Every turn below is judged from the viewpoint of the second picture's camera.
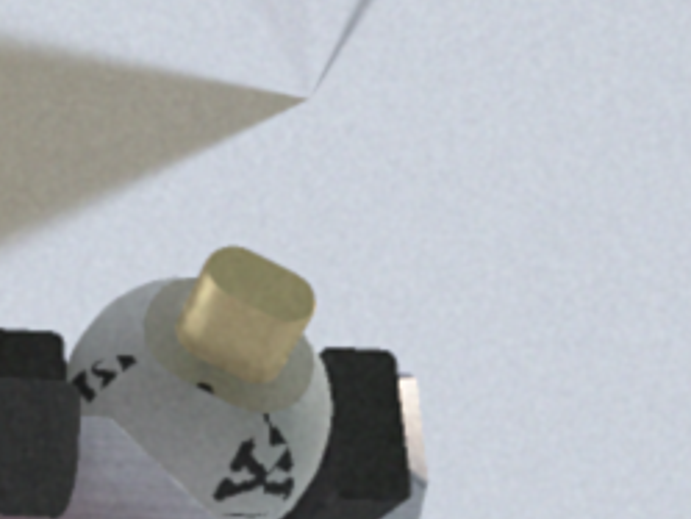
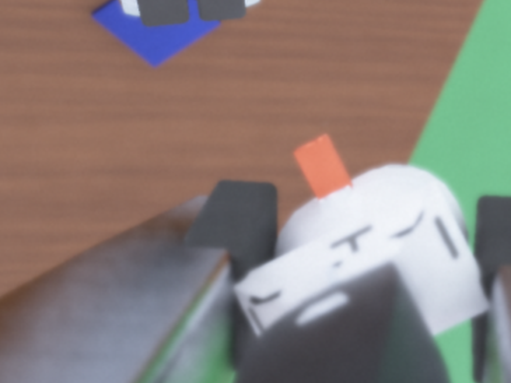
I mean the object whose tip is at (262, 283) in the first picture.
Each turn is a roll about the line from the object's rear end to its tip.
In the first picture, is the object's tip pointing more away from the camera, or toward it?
toward

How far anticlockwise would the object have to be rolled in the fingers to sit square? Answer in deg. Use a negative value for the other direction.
-30
